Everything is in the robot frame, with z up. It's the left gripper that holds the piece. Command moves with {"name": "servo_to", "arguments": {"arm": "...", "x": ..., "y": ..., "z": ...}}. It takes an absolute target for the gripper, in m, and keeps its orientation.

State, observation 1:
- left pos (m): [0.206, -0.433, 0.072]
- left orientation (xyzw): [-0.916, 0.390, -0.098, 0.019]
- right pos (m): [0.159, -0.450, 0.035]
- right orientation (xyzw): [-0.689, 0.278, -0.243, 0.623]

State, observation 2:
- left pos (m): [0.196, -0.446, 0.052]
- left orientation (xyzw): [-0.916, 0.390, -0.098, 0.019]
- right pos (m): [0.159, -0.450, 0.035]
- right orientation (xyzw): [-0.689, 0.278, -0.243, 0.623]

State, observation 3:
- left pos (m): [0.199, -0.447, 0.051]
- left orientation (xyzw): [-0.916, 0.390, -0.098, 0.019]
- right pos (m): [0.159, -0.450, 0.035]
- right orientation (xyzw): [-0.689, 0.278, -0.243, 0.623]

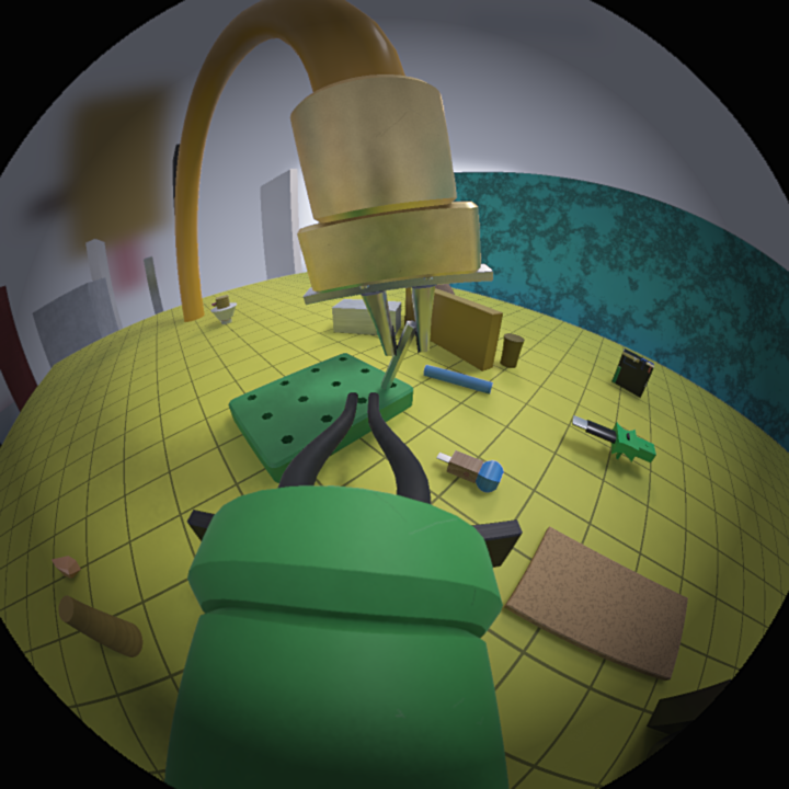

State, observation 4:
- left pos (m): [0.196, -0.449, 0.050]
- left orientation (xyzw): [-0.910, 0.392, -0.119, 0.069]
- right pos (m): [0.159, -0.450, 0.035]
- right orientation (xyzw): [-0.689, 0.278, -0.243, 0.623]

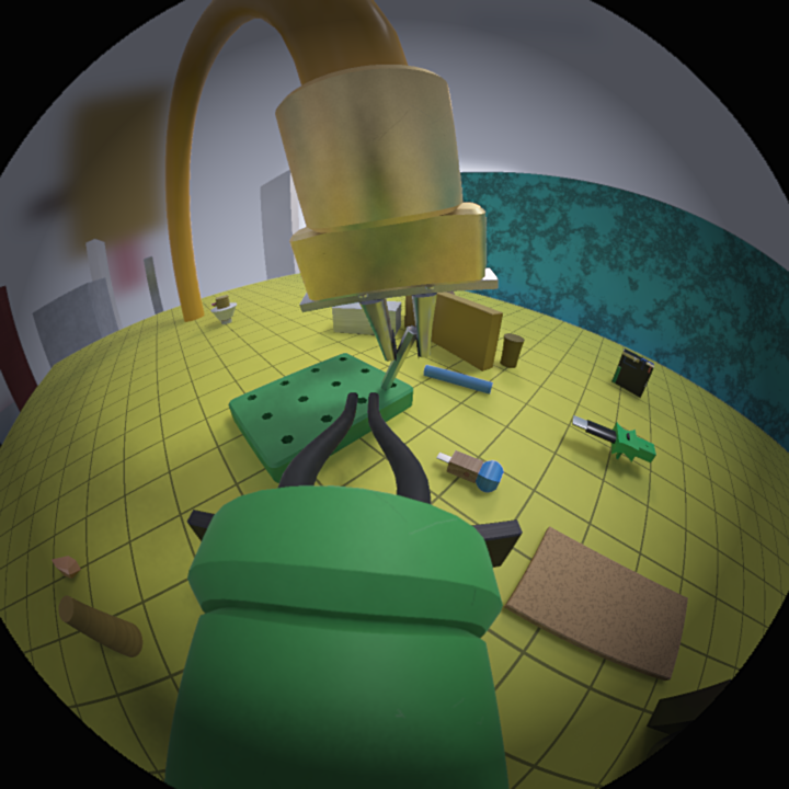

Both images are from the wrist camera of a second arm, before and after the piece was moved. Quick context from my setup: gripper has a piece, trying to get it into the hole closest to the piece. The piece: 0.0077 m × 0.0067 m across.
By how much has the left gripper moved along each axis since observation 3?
[-0.003, -0.002, -0.001]
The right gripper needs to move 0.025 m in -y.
{"name": "servo_to", "arguments": {"arm": "right", "x": 0.159, "y": -0.475, "z": 0.035}}
